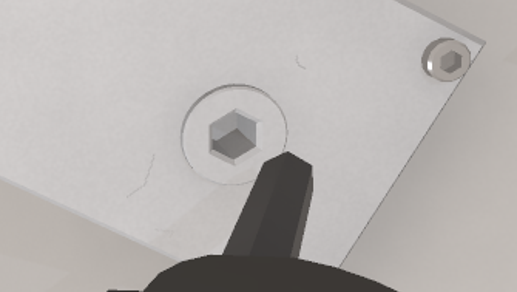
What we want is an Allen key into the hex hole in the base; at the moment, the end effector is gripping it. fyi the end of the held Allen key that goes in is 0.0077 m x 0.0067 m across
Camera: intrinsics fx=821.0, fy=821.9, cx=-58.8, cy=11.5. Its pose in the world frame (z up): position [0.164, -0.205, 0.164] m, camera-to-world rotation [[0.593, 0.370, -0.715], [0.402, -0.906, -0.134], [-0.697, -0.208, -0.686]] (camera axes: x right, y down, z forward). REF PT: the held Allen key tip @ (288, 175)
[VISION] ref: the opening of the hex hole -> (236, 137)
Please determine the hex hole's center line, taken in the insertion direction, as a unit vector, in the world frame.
[-0.79, 0.06, -0.62]
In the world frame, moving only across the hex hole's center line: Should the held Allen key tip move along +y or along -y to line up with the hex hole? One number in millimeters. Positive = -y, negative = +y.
-0.1
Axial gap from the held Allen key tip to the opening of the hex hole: 10.8 mm
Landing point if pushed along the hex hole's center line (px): (260, 148)
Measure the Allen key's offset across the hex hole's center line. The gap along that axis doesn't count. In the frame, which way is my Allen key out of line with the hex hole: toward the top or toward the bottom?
bottom
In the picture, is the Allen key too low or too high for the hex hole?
It's too low in the picture.
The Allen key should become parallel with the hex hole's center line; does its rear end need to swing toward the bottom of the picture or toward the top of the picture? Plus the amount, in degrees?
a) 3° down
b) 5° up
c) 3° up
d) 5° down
d
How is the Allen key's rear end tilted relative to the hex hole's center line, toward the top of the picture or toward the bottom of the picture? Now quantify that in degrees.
Up, 5°
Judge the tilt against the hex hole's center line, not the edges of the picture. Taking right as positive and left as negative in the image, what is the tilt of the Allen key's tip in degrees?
28°
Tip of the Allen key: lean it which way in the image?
Left
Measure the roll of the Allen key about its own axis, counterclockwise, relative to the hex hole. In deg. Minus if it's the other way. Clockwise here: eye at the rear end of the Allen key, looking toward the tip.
1
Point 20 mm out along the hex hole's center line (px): (289, 190)
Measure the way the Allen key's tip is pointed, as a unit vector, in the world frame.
[-0.39, 0.15, -0.91]
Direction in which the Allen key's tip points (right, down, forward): [0.46, -0.09, 0.88]
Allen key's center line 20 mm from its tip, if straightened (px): (356, 241)
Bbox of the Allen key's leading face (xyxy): [267, 154, 309, 196]
